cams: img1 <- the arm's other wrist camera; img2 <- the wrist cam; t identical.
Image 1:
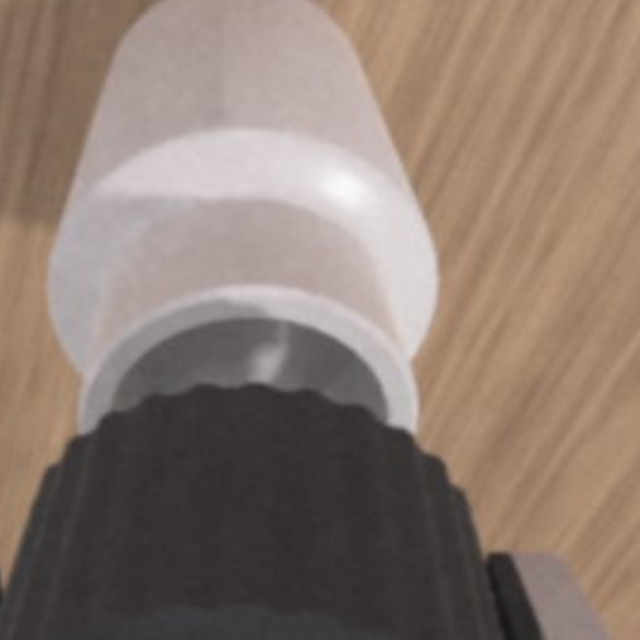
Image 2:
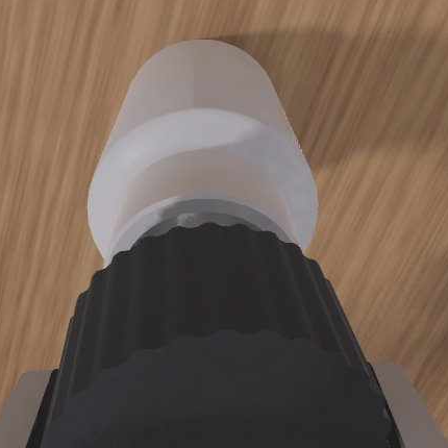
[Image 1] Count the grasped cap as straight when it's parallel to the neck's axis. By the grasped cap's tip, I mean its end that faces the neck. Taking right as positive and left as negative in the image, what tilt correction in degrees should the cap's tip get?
-4°

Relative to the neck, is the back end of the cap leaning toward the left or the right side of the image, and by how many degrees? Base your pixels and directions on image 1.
Toward the left side, 4 degrees

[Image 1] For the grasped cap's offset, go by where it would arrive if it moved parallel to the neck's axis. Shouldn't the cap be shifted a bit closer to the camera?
Yes

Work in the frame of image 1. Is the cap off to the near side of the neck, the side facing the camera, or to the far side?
far
